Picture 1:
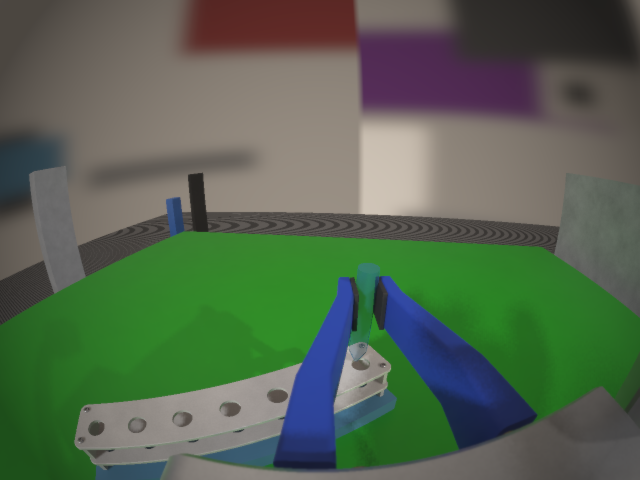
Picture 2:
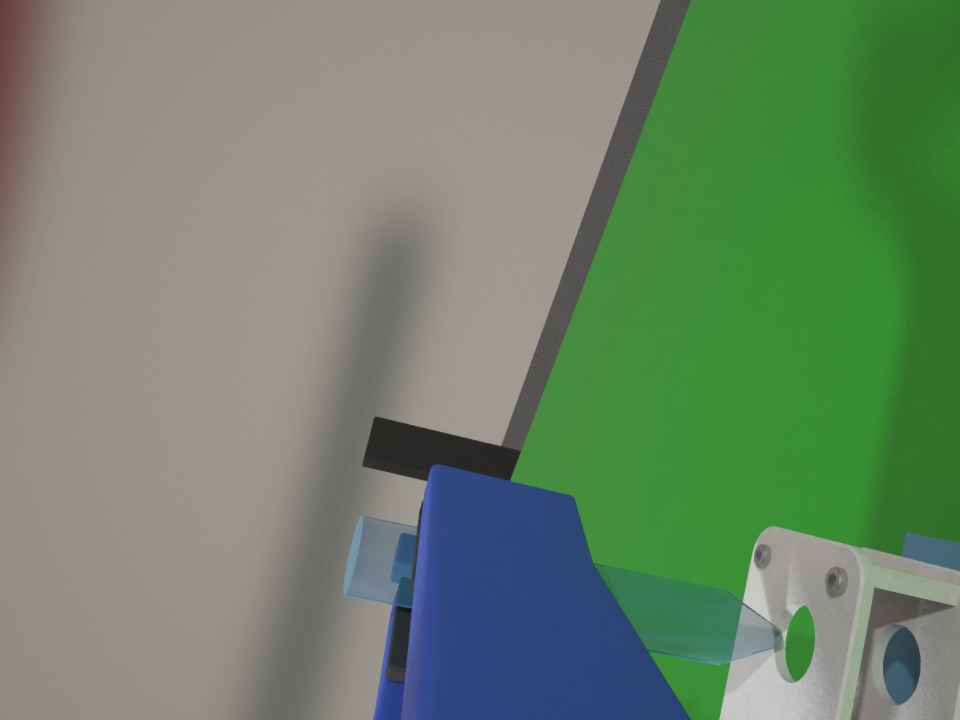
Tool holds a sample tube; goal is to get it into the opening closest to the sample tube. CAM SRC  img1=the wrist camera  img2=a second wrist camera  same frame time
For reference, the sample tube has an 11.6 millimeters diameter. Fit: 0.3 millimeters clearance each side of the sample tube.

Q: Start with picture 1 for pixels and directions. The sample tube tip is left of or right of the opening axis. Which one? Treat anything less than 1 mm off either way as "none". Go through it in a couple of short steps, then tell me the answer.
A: Leading end at (356, 360), opening at (360, 363)
Gap along the axis ≈ 0.3 mm
Pushed straight in, it lands at (356, 360)
Its miss has a component of 5.0 px left
Scale that way ≈ 1.53 px/mm
Offset = 5.0 / 1.53 = 3.3 mm
=> left
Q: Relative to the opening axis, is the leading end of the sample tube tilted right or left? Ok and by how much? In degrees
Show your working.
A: Leading end at (356, 360)
50 mm back along its center line: (365, 299)
If it were straight, that would be at (360, 294)
The difference has a component of 4.7 px right
At about 1.79 px/mm, that's 4.7 / 1.79 = 2.6 mm
Its tail end leans asin(2.6 / 50) = 3° that way, so its leading end points left
=> left, 3°
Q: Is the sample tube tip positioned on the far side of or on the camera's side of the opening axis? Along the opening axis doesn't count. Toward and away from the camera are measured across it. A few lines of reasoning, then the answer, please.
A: Picture 1: leading end at (356, 360), opening at (360, 363)
Picture 2: leading end at (777, 638), opening at (793, 641)
Let g be the gap along the axis, d the offset away from picture 1's camera, and s the offset to the right in picture 1
s ≈ -3.3 mm
In picture 1 it looks 2.4 mm out along the axis: 0.72 g + 0.69 d + 0.01 s = 2.4
In picture 2 it looks 0.0 mm across the axis (down is positive): -0.71 d - 0.7 s = 0.0
Solving: g = 0.3 mm, d = 3.3 mm
=> far side
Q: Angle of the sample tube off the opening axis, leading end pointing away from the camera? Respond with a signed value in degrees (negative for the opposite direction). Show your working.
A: If it were straight, the sample tube would be seen about 47° from end-on
It's seen about 42° from end-on
Its tail end leans 47 - 42 = 5° towards the camera, so its leading end points away from the camera
=> 5
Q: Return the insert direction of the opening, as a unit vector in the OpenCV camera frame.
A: [0.01, 0.96, 0.29]
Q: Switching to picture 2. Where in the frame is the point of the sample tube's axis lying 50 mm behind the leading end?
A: (481, 580)
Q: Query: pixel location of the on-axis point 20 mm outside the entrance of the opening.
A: (672, 614)
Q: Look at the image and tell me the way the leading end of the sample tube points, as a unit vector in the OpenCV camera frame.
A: [0.95, 0.24, 0.20]
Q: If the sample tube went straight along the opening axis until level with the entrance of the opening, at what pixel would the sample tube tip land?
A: (779, 638)
